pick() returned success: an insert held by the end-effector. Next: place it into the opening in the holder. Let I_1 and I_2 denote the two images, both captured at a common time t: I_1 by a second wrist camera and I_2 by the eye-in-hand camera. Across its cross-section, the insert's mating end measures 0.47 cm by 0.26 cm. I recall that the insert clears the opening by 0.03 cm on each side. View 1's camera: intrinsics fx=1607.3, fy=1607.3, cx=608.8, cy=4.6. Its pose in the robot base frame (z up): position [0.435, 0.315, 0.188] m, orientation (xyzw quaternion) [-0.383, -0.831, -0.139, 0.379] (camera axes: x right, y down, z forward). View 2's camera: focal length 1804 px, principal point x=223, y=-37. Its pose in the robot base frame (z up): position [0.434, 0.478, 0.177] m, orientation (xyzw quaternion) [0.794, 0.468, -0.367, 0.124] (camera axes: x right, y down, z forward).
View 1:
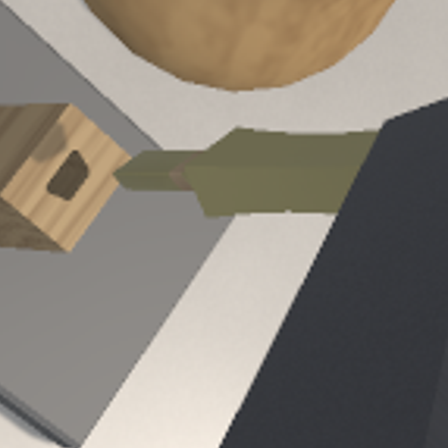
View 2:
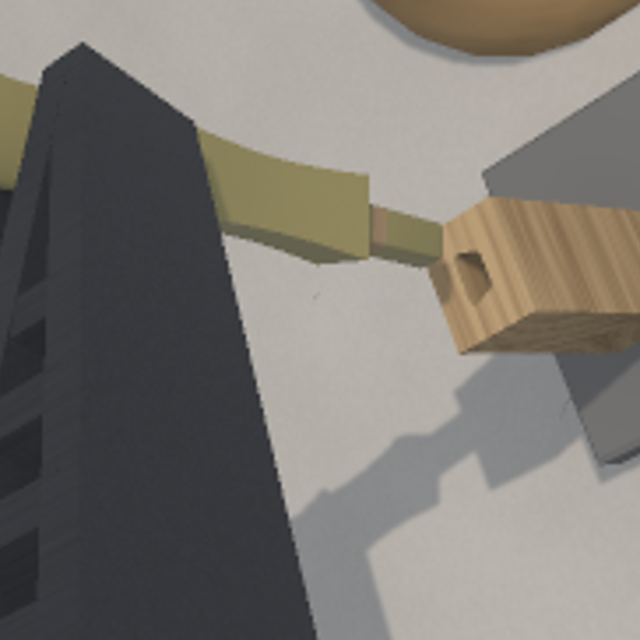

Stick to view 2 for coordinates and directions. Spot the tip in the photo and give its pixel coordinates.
x=431, y=243

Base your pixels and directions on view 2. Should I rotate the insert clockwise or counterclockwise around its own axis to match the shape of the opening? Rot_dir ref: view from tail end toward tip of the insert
Counterclockwise

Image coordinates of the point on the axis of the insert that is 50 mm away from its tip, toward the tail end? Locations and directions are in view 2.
x=40, y=141

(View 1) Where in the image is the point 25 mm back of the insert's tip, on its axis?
x=305, y=172

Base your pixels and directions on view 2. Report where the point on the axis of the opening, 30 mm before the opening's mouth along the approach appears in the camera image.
x=260, y=265

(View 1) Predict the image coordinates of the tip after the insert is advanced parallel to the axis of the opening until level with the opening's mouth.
x=94, y=170

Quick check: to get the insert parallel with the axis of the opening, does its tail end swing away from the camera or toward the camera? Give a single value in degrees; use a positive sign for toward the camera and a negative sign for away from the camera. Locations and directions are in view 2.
-2

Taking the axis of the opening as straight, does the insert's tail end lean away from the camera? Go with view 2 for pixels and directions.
No

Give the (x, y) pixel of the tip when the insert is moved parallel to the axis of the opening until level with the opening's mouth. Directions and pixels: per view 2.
x=479, y=246

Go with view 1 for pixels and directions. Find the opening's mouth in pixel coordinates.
x=70, y=177

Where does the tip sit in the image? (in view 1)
x=132, y=171

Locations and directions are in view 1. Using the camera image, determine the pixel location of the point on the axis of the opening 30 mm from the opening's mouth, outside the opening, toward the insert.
x=238, y=182

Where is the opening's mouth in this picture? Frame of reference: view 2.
x=473, y=275

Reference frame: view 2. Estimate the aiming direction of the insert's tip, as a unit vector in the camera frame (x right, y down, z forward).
[0.66, 0.26, 0.70]

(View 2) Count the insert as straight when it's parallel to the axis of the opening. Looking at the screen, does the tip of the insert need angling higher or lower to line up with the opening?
Higher

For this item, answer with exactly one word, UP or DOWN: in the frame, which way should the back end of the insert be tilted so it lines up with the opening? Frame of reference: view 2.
DOWN

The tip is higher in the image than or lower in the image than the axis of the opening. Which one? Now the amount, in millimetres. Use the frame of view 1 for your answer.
Higher, 0.7 mm

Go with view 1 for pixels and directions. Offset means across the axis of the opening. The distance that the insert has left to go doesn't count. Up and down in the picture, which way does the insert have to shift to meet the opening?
Down
